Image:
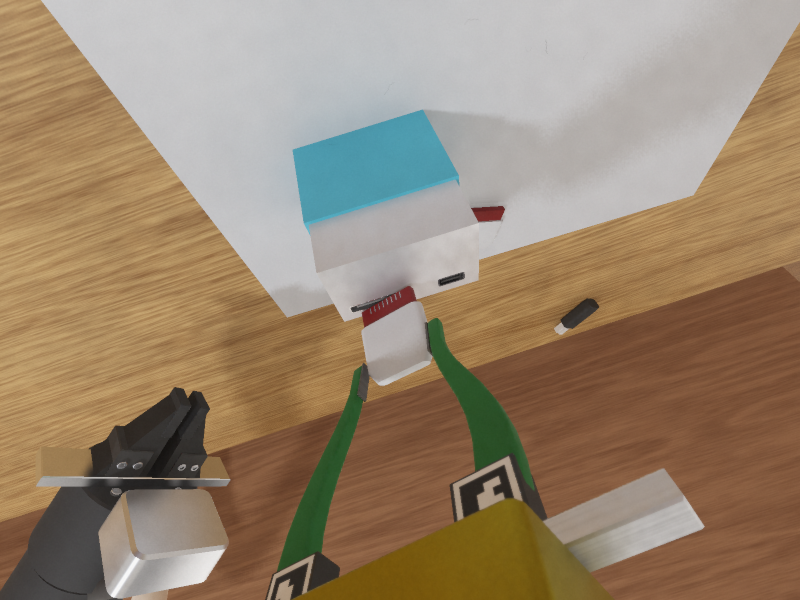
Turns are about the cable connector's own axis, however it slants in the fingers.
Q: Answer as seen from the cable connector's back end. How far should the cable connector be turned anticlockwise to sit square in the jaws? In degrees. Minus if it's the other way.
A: -1
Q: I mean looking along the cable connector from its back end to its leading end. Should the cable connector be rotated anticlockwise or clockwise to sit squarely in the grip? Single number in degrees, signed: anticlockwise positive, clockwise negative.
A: -1
